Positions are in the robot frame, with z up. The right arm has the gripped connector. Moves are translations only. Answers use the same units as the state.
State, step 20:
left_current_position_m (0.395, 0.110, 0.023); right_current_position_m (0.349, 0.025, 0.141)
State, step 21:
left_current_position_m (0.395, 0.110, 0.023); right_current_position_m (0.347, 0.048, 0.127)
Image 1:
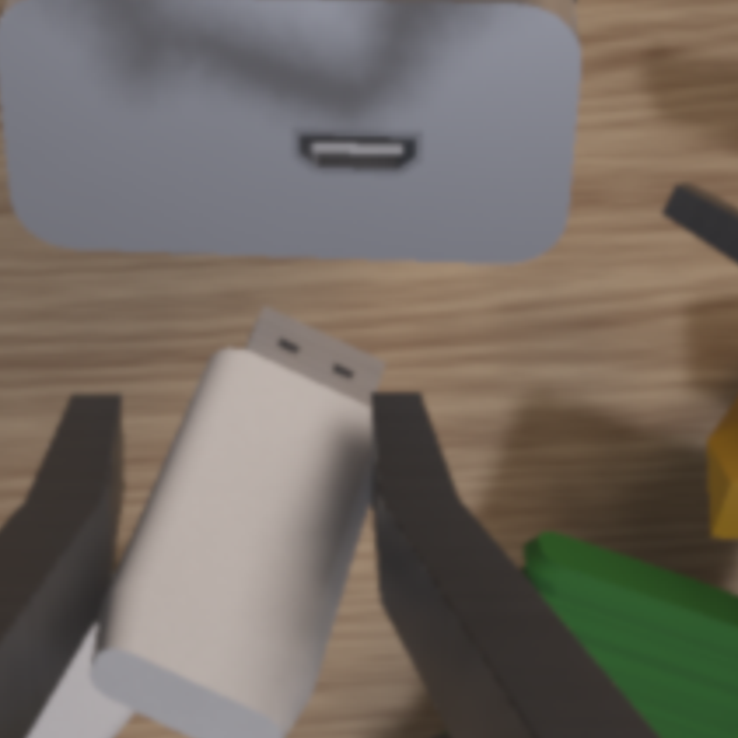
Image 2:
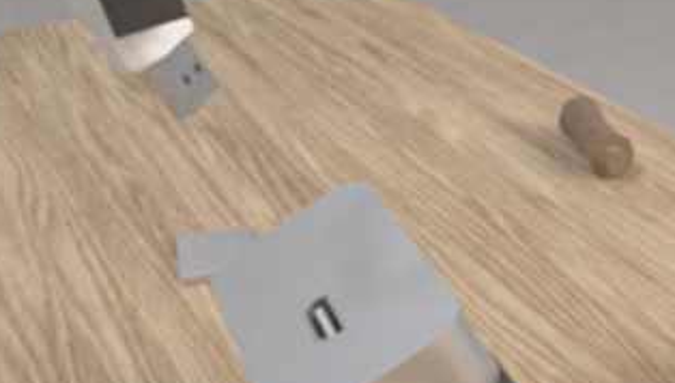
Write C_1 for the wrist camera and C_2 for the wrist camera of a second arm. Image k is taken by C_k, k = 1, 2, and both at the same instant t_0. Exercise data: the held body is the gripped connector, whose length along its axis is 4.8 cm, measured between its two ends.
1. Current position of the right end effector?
(0.347, 0.048, 0.127)
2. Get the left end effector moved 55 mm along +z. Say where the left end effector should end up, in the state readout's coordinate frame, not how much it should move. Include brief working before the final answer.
Now at (0.395, 0.110, 0.023)
Move by (0.000, 0.000, 0.055)
x: 0.395 + 0.000 = 0.395
y: 0.110 + 0.000 = 0.110
z: 0.023 + 0.055 = 0.078
Answer: (0.395, 0.110, 0.078)
